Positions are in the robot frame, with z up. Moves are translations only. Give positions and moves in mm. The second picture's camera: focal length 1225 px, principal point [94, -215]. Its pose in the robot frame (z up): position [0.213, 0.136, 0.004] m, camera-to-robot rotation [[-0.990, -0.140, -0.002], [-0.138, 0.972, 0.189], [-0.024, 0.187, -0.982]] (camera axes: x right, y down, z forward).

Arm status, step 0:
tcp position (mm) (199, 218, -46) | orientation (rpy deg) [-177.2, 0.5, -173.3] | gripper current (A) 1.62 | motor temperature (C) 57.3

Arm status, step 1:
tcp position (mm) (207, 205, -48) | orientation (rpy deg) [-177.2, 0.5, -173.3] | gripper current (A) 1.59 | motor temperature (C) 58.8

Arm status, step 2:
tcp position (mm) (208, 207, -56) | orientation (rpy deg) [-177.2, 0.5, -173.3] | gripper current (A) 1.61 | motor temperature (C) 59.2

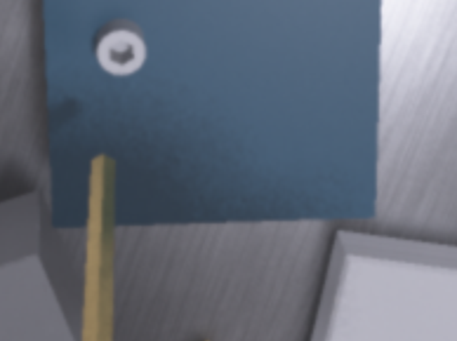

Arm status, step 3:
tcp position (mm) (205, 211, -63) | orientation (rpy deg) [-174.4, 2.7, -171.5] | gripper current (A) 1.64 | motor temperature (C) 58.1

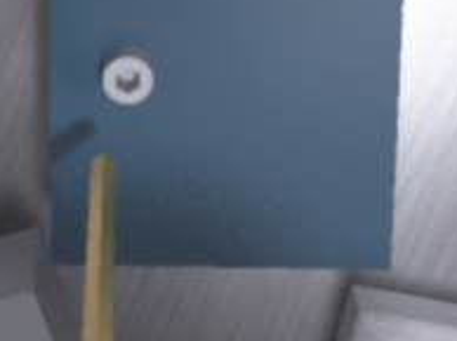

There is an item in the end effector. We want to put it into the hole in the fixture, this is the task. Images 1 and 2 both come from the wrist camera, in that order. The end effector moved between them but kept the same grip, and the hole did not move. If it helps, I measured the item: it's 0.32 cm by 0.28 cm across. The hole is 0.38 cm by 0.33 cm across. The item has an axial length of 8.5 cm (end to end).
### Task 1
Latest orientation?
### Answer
[-174.4, 2.7, -171.5]

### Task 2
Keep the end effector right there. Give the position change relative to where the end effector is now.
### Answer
(0, 0, 0)

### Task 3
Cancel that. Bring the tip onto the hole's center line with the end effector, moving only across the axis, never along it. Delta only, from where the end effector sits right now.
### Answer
(-2, -7, 0)
